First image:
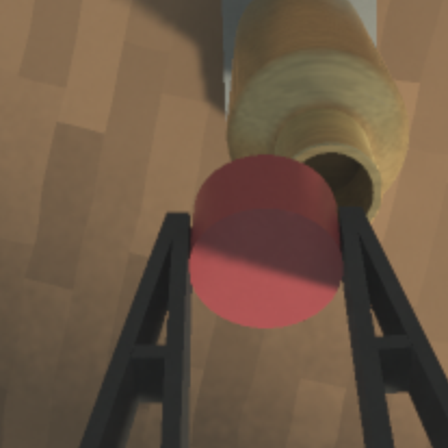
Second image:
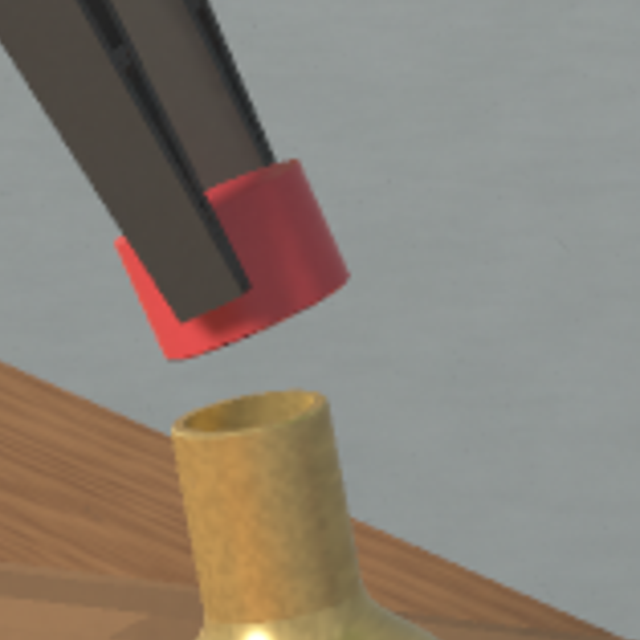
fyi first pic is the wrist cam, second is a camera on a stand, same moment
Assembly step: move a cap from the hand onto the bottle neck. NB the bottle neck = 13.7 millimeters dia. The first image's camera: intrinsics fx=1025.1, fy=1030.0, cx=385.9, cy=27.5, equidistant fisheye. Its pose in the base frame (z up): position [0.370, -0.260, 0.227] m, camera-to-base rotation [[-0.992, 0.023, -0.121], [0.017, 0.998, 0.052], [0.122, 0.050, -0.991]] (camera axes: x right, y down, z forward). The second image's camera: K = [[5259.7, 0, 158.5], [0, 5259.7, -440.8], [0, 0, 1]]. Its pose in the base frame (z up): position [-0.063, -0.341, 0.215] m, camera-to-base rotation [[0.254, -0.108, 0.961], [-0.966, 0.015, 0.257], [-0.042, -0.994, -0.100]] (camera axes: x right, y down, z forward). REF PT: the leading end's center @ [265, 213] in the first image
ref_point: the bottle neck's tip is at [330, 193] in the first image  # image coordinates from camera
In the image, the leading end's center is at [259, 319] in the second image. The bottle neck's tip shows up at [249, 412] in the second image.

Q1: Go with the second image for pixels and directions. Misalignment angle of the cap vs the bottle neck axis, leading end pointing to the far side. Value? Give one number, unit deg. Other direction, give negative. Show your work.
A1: If it were straight, the cap would be seen about 78° from end-on
It's seen about 83° from end-on
Its tail end leans 83 - 78 = 5° to the far side, so its leading end points to the near side
So: -5
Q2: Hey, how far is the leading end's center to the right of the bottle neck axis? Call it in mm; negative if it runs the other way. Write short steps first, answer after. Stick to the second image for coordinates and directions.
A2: Leading end at [259, 319], bottle neck at [249, 412]
Gap along the axis ≈ 6.0 mm
Pushed straight on, it lands at [271, 386]
Its miss has a component of 27.0 px right
Scale that way ≈ 11.63 px/mm
Offset = 27.0 / 11.63 = 2.3 mm
So: 2.3
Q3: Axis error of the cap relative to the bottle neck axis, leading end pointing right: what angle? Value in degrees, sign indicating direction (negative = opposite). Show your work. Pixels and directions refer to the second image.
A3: Leading end at [259, 319]
10 mm back along its center line: [212, 213]
If it were straight, that would be at [238, 206]
The difference has a component of 27.1 px left
At about 11.54 px/mm, that's 27.1 / 11.54 = 2.3 mm
Its tail end leans asin(2.3 / 10) = 13° that way, so its leading end points right
So: 13
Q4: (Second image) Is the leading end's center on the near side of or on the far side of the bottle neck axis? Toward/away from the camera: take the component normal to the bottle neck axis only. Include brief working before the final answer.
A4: The second image: leading end at [259, 319], bottle neck at [249, 412]
The first image: leading end at [265, 213], bottle neck at [330, 193]
Let g be the gap along the axis, d the offset away from the second image's camera, and s the offset to the right in the second image
s ≈ 2.3 mm
In the second image it looks 7.6 mm out along the axis: 0.98 g + 0.22 d = 7.6
In the first image it looks -8.3 mm across the axis (right is positive): -0.99 d - 0.11 s = -8.3
Solving: g = 5.9 mm, d = 8.1 mm
So: Far side
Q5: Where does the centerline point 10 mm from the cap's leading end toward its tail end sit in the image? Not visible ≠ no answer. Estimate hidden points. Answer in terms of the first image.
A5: [265, 264]
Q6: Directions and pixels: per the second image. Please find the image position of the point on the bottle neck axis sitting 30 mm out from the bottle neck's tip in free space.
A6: [185, 68]
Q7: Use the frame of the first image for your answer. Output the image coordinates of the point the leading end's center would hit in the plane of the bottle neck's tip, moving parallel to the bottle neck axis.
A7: [264, 196]
